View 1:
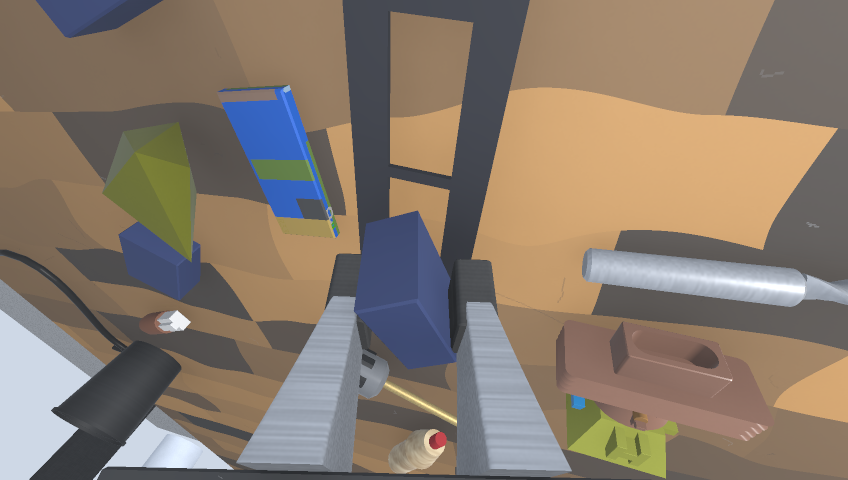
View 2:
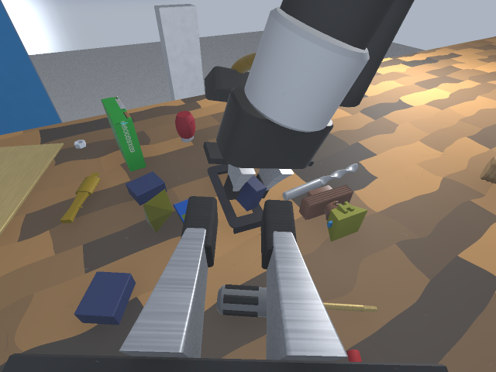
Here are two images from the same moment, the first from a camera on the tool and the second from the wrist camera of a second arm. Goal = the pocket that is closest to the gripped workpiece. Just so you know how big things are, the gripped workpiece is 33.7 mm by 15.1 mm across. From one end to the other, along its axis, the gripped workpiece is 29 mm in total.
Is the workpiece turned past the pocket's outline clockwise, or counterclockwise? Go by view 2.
counterclockwise
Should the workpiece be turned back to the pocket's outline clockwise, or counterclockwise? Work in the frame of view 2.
clockwise
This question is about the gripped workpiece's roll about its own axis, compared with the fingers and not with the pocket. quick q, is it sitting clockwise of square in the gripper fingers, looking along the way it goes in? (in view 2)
no
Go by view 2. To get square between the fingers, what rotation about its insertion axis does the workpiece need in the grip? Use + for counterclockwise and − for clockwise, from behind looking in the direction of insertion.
-22°
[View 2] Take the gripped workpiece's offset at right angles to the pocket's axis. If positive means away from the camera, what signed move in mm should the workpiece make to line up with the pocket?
+1.1 mm
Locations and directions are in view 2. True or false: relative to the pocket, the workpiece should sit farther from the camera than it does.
True
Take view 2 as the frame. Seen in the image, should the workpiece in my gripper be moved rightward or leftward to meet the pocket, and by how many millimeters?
Leftward, 2.2 mm
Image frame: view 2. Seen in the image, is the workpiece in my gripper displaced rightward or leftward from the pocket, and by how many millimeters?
Rightward, 2.2 mm
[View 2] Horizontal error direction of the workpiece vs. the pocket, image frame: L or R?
R
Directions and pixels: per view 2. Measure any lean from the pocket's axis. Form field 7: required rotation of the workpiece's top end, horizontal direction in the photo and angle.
Left, 18°
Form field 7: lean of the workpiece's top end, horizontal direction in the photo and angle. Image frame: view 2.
Right, 18°
